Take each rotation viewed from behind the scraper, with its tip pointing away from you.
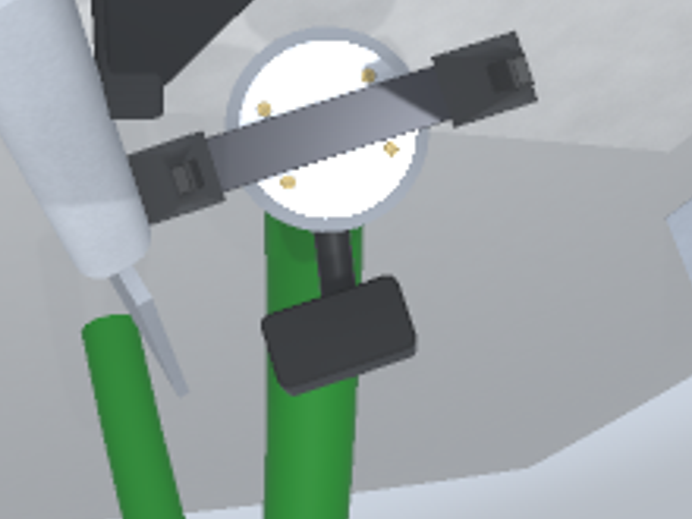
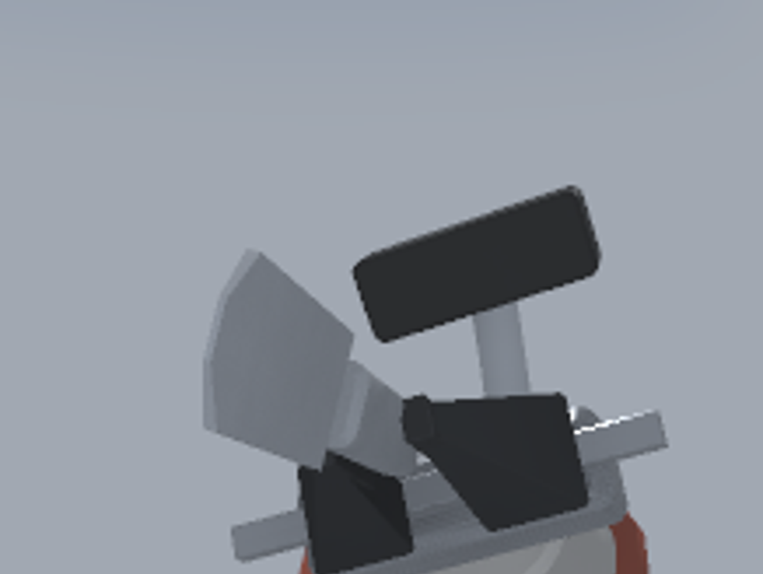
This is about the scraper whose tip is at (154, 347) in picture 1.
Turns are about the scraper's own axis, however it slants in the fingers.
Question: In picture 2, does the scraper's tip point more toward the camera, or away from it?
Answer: toward
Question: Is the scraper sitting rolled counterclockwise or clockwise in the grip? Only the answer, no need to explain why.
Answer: counterclockwise
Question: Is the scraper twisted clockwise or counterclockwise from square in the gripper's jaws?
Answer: counterclockwise
